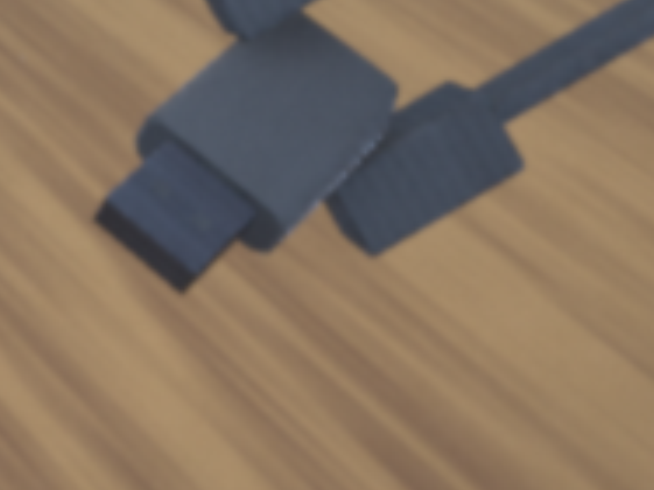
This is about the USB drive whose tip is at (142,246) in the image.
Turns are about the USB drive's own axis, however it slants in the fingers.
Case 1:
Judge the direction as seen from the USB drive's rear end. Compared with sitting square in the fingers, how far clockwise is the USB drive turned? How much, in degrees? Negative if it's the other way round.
29
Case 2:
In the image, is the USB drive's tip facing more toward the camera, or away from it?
Toward
